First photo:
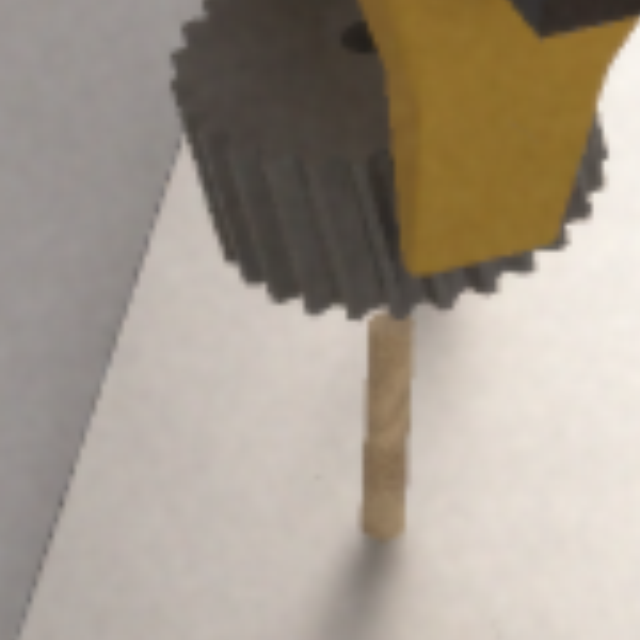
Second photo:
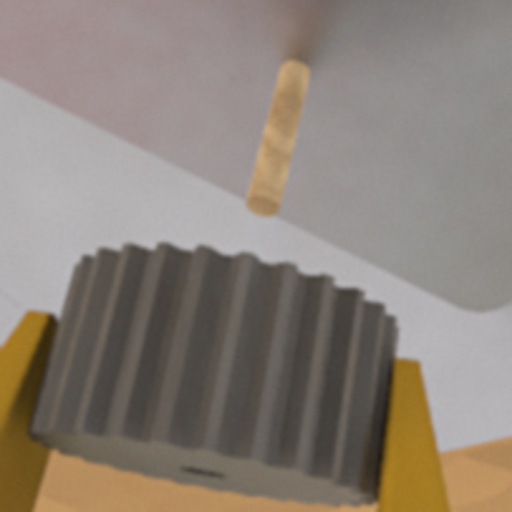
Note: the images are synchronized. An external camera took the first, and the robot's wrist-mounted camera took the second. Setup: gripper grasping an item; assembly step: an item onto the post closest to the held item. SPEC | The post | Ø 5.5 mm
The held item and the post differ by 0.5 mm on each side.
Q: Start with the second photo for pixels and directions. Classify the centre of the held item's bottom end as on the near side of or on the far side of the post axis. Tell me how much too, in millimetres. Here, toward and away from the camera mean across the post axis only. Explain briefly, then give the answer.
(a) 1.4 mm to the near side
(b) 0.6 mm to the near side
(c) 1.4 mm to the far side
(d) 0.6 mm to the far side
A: The second photo: leading end at (236, 305), post at (262, 205)
The first photo: leading end at (409, 187), post at (391, 323)
Let g be the gap along the axis, d the offset away from the second photo's camera, and s the offset to the right in the second photo
s ≈ -0.3 mm
In the second photo it looks 15.0 mm out along the axis: 0.8 g + 0.6 d = 15.0
In the first photo it looks 1.3 mm across the axis (right is positive): -0.97 d + 0.25 s = 1.3
Solving: g = 19.8 mm, d = -1.4 mm
Answer: a
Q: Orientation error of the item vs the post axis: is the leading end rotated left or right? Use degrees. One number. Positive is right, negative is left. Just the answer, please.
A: -2
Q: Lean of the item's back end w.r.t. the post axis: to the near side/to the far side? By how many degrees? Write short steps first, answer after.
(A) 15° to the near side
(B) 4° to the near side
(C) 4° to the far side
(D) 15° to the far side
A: If it were straight, the item would be seen about 59° from end-on
It's seen about 74° from end-on
Its back end leans 74 - 59 = 15° to the far side, so its leading end points to the near side
Answer: D
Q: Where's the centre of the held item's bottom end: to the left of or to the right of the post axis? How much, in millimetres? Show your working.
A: Leading end at (236, 305), post at (262, 205)
Gap along the axis ≈ 19.9 mm
Pushed straight on, it lands at (262, 200)
Its miss has a component of 1.7 px left
Scale that way ≈ 6.23 px/mm
Offset = 1.7 / 6.23 = 0.3 mm
Answer: 0.3 mm left
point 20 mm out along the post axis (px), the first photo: (398, 188)
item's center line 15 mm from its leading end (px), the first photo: (383, 91)
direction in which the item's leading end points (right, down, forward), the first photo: [0.30, 0.76, 0.58]
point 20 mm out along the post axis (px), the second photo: (236, 311)
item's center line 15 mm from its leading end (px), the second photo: (215, 408)
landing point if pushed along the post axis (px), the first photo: (402, 321)
